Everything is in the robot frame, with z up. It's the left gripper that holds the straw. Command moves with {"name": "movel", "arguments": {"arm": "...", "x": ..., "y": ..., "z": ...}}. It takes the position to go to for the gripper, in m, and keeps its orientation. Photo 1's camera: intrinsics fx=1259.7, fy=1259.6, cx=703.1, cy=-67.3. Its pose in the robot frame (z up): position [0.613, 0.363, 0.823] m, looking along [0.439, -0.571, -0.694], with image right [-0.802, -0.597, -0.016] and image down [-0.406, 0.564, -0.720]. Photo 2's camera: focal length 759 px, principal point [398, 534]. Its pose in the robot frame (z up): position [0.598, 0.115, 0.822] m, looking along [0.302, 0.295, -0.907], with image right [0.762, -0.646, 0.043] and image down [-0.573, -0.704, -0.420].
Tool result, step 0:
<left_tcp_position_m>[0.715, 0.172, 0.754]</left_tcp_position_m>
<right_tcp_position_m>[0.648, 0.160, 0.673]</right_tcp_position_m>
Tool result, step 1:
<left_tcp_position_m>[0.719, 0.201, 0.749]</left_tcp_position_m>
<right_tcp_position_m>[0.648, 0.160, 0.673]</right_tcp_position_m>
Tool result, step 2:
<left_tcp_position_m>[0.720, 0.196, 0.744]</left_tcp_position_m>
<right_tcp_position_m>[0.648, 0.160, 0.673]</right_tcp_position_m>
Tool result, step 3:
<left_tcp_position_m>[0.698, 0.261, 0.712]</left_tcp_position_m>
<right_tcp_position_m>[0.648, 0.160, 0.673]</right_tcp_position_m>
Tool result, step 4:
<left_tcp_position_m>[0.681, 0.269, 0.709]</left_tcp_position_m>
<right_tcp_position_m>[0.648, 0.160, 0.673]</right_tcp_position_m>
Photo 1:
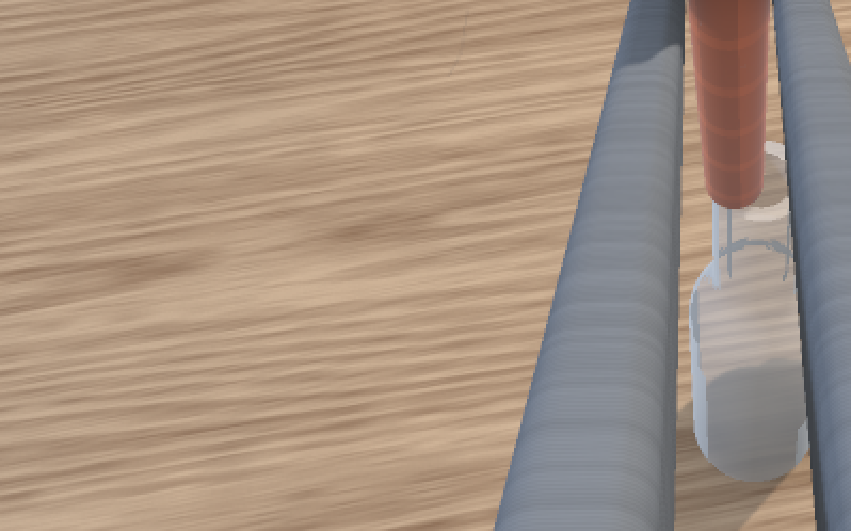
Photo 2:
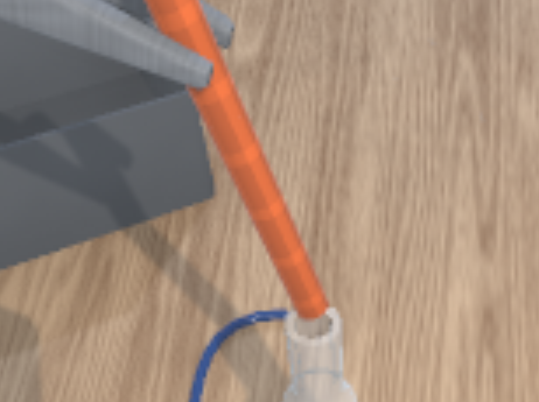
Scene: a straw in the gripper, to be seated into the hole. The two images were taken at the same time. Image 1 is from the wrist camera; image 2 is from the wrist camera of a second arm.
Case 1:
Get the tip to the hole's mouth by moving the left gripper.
{"name": "movel", "arguments": {"arm": "left", "x": 0.678, "y": 0.265, "z": 0.707}}
